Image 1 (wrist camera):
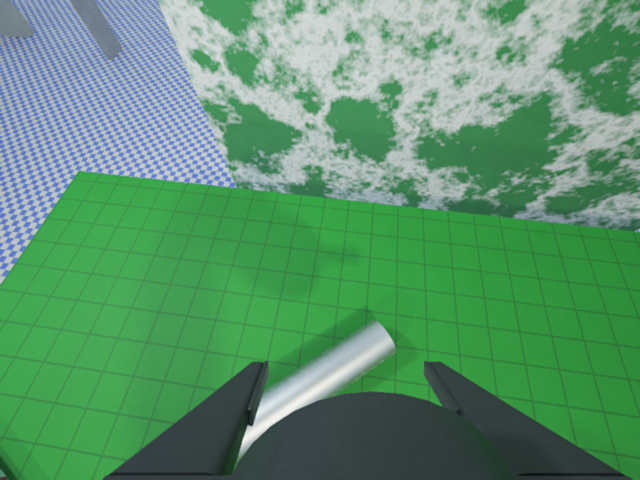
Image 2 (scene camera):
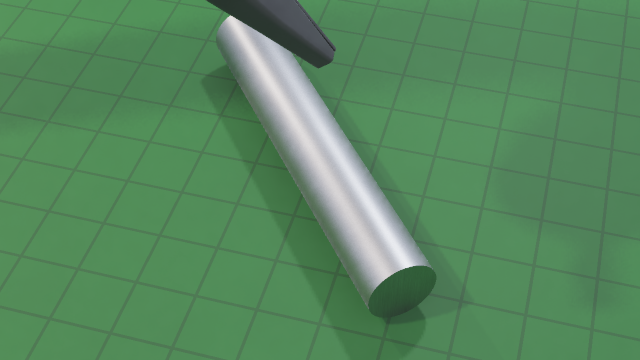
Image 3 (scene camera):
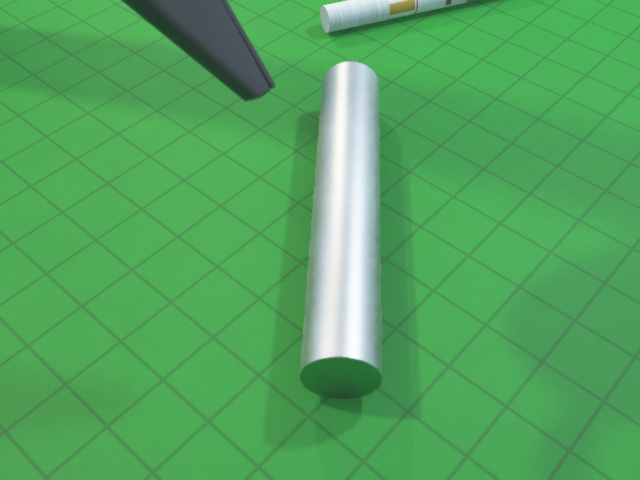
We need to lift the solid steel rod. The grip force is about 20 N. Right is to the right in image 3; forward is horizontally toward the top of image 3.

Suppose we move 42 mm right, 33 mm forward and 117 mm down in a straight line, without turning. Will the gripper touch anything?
Yes.
